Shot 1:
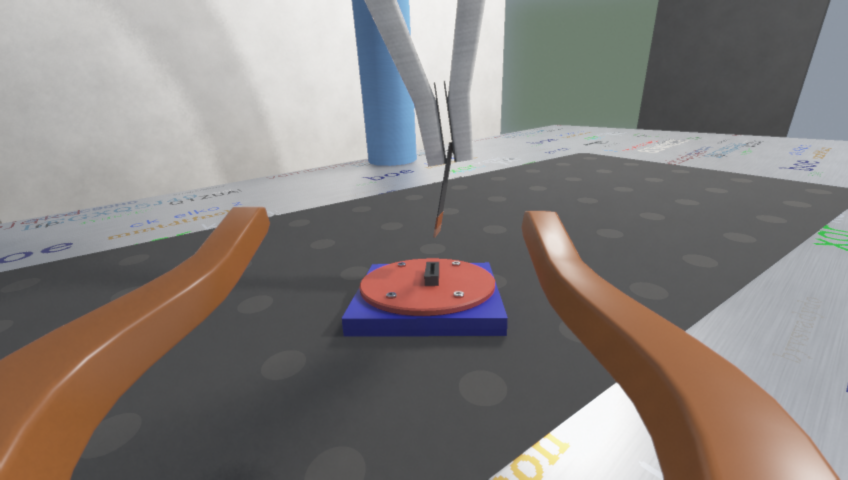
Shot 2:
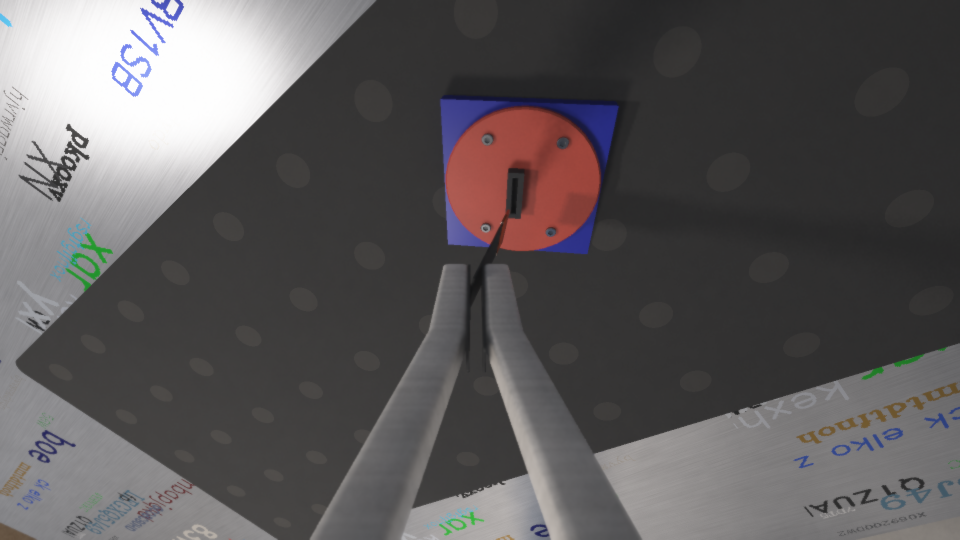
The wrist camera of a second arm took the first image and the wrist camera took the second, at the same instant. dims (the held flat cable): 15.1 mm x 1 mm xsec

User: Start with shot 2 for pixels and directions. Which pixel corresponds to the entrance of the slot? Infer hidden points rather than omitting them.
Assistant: [514, 196]
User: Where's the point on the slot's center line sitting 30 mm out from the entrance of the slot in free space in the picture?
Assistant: [510, 234]
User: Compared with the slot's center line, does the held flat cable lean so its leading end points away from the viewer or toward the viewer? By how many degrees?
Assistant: 1° toward
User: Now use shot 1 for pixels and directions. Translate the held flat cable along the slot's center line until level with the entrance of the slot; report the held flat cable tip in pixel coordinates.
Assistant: [437, 265]
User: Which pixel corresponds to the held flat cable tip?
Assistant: [436, 233]
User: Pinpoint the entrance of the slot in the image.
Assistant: [432, 268]
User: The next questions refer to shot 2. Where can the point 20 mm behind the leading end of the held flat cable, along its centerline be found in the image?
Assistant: [491, 253]
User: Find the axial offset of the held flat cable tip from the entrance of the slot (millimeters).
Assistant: 16.2
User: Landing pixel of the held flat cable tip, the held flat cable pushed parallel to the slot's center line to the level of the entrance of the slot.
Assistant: [507, 206]
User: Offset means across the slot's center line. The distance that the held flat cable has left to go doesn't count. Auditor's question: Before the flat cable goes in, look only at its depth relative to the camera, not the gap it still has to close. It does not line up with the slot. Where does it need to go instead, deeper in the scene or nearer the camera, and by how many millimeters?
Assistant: Nearer the camera, 4.9 mm
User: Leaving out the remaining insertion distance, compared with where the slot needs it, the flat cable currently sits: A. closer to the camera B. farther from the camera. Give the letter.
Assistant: B
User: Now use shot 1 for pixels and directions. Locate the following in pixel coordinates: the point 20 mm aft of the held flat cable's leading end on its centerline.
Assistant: [443, 193]
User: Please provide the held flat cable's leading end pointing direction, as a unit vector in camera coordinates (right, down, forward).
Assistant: [-0.15, 0.95, 0.27]
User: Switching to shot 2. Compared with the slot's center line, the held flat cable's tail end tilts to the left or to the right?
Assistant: Left
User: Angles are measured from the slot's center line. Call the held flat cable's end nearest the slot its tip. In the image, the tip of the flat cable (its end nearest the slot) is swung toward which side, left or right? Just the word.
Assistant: right
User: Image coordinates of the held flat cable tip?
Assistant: [505, 226]
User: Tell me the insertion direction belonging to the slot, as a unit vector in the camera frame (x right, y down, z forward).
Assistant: [0.12, -0.60, 0.79]
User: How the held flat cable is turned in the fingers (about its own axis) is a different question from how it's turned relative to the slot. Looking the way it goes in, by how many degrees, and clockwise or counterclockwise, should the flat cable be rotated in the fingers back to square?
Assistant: It should be rotated 9° counterclockwise back to square.
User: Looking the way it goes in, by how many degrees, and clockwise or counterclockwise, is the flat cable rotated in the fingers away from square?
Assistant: It's rotated 9° clockwise away from square.
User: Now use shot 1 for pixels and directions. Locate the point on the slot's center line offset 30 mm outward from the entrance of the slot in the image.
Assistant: [430, 208]
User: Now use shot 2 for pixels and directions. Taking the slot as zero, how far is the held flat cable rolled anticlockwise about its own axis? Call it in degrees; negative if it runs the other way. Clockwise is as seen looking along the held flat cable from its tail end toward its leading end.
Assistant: -9
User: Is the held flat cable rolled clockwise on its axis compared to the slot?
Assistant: Yes
